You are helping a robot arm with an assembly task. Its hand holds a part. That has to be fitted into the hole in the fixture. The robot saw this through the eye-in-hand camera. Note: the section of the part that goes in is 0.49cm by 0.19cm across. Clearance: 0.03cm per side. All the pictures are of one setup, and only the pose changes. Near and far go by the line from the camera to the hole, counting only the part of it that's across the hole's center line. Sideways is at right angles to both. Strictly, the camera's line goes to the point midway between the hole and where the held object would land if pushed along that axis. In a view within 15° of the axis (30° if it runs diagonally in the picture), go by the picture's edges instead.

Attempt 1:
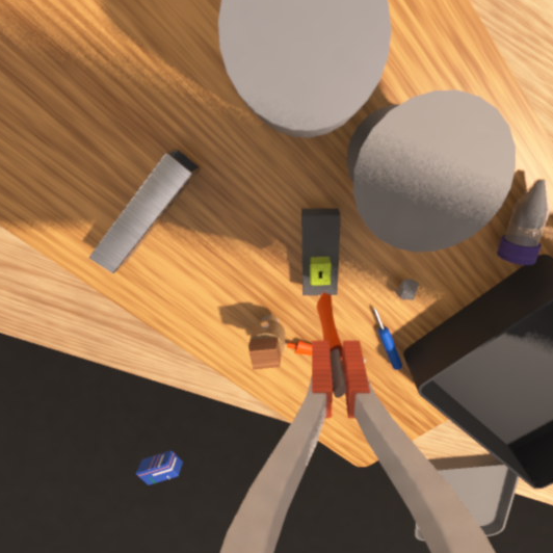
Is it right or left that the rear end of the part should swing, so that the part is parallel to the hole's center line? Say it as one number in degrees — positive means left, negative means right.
3

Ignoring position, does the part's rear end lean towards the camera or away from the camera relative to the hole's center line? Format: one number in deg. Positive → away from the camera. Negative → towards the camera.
0
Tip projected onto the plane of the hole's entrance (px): (320, 274)

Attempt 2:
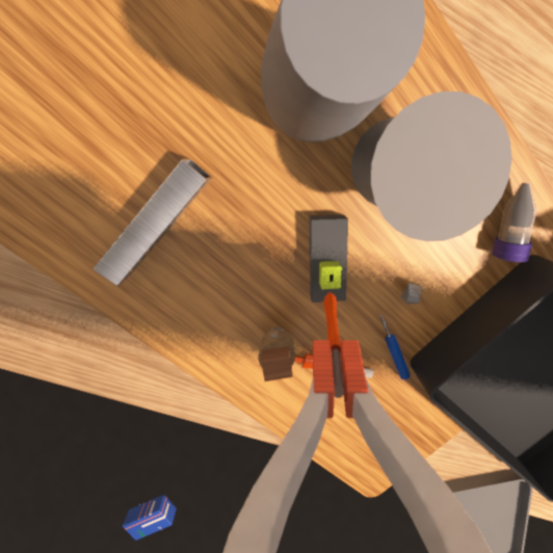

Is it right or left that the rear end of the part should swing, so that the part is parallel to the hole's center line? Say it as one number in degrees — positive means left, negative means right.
-8

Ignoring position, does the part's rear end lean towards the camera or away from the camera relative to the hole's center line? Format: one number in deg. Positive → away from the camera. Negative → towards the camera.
5
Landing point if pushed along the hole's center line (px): (323, 278)

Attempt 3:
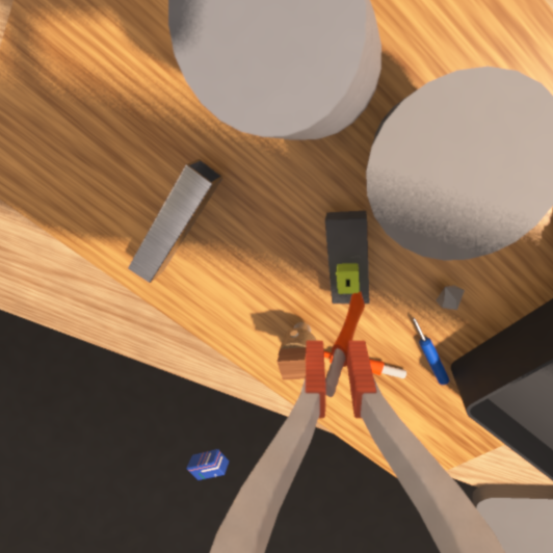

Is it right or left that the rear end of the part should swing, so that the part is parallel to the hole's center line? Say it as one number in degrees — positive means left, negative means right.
-12

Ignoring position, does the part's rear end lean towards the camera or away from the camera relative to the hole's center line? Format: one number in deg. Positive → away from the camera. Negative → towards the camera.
1
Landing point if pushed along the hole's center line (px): (360, 284)

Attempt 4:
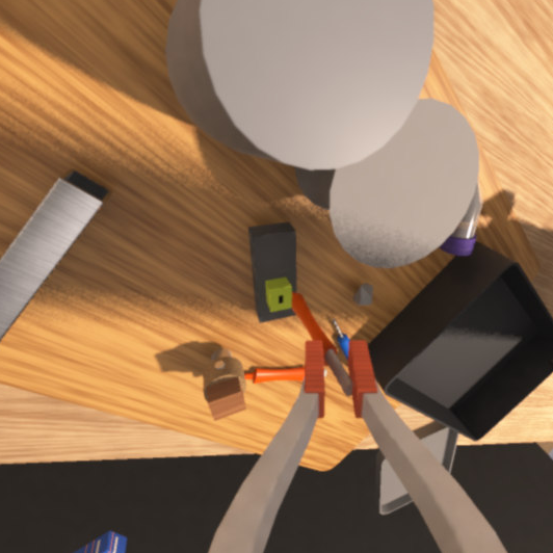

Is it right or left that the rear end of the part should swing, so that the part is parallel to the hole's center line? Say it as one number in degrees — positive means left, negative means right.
3

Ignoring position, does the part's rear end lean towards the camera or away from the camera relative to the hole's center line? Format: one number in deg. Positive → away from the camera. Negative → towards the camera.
2
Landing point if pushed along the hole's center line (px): (291, 290)

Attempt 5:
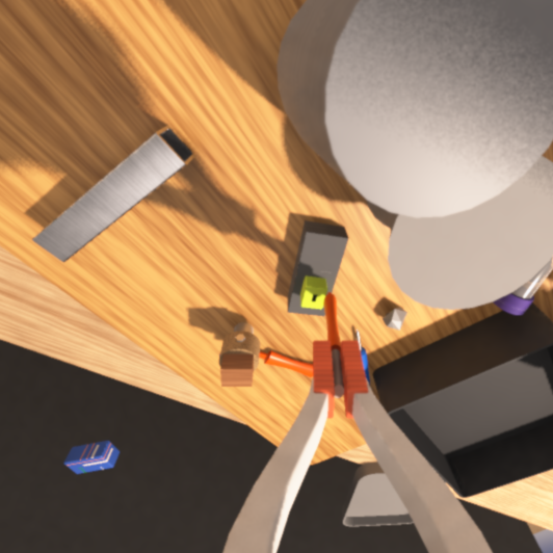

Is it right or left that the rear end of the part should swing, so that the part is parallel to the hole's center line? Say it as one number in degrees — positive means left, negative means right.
-3

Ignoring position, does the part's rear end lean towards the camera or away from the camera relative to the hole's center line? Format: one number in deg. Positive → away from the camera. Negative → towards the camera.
-7
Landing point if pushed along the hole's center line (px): (329, 293)

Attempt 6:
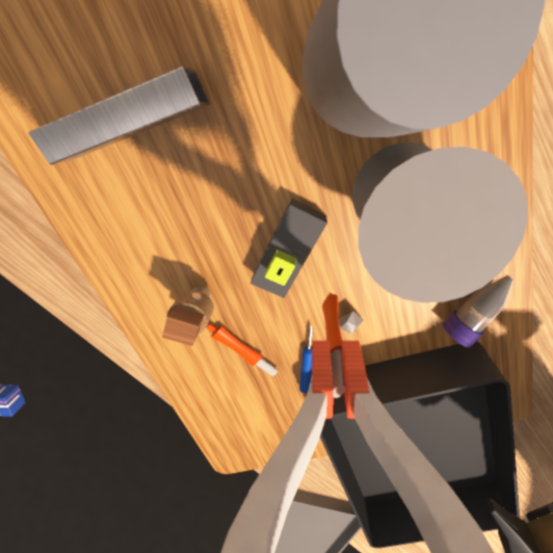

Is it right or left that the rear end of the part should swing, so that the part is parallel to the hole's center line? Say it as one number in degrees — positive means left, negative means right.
0

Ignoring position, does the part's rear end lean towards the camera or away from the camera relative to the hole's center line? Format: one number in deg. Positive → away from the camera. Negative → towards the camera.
0
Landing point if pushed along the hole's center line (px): (328, 285)

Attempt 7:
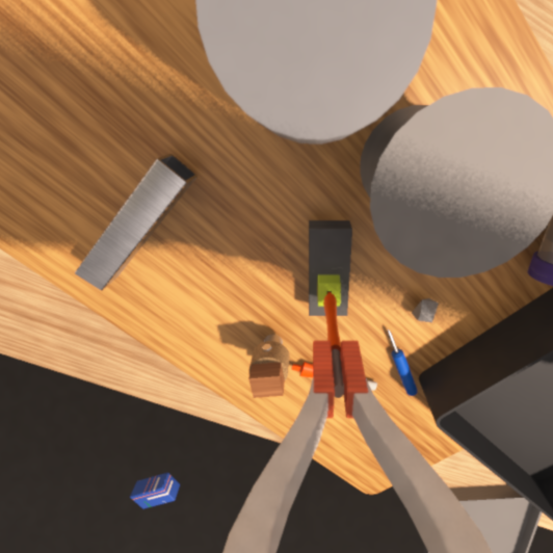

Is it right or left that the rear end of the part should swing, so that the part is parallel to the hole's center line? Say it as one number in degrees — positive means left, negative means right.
0

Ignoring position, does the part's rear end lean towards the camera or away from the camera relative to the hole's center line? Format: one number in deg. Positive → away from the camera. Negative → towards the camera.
0
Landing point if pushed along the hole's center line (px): (329, 295)

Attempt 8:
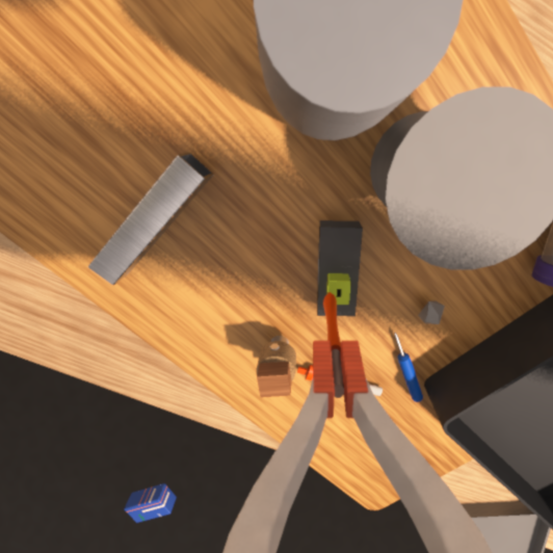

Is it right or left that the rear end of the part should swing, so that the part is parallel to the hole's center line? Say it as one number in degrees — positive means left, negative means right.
-1

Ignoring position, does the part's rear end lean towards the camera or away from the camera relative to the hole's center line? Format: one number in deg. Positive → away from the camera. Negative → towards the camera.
3
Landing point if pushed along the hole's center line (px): (329, 292)
